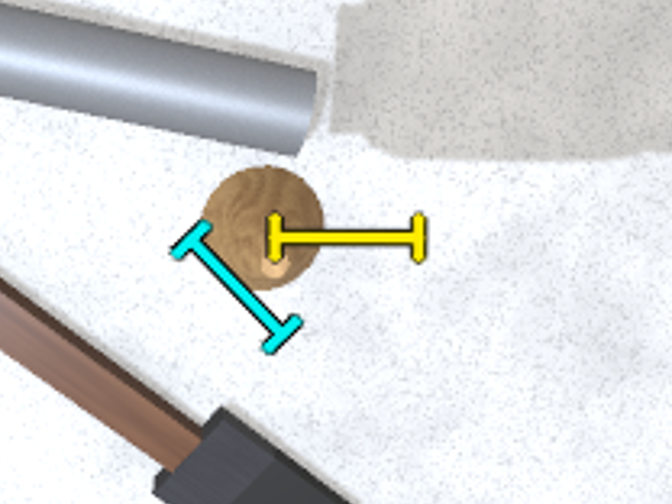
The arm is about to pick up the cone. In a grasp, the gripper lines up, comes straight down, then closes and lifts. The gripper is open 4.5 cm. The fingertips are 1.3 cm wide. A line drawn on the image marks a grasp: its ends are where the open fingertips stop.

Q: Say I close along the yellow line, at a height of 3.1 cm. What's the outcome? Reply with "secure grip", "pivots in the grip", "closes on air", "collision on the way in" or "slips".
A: collision on the way in
